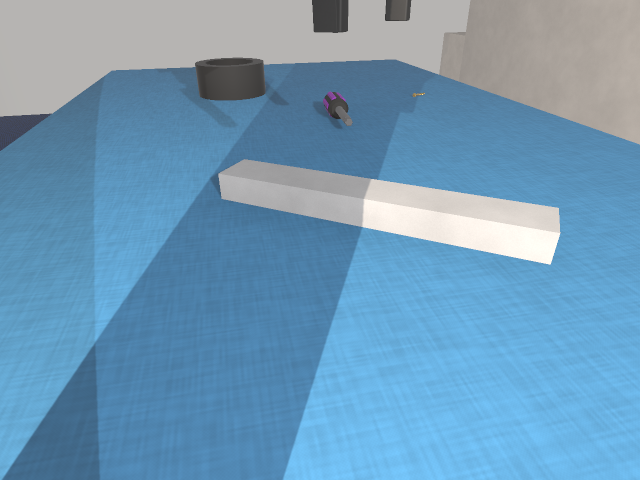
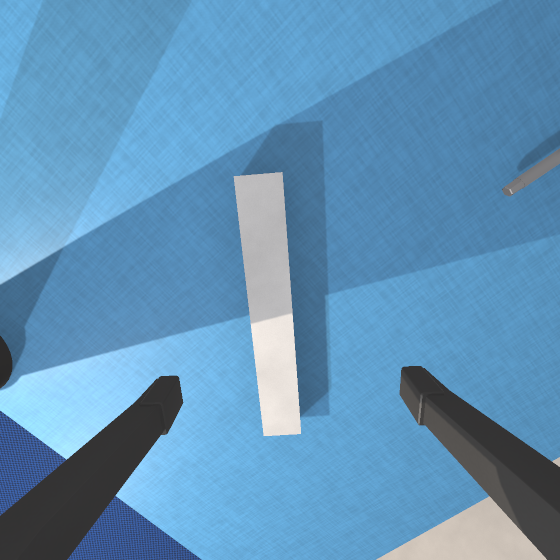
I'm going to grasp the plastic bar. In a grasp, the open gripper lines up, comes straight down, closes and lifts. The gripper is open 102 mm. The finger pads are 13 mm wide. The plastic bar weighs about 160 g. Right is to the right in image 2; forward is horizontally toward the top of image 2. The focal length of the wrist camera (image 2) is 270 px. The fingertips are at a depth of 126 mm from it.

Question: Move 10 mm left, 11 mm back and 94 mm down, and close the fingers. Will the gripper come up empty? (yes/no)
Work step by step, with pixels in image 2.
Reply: Open fingertips: (211, 326) and (337, 321)
Their height above the table: 28 mm
Way in: clear.
Between the pads: nothing. They close 7 mm short of it.
Answer: yes

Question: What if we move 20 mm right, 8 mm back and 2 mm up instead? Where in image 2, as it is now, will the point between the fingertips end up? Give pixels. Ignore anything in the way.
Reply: (332, 403)

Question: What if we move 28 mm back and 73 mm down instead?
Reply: (286, 355)
